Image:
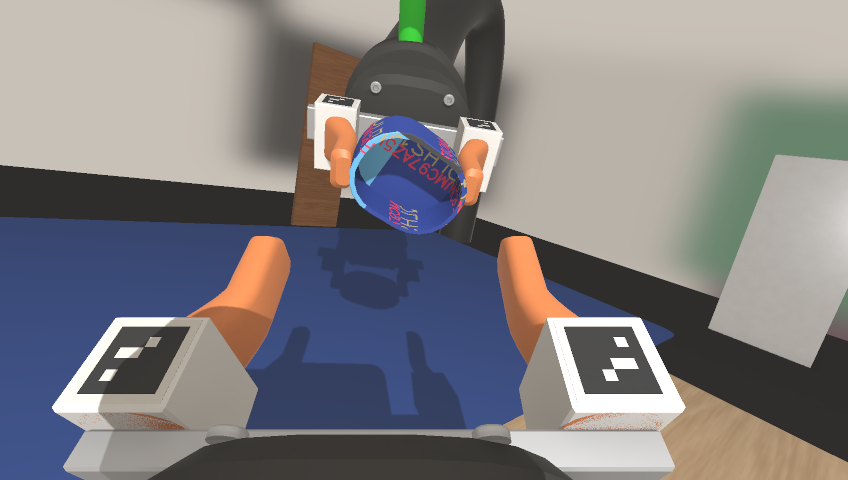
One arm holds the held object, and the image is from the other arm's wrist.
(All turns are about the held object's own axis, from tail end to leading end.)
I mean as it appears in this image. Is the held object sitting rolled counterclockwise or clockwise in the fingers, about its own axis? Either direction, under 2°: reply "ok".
Clockwise
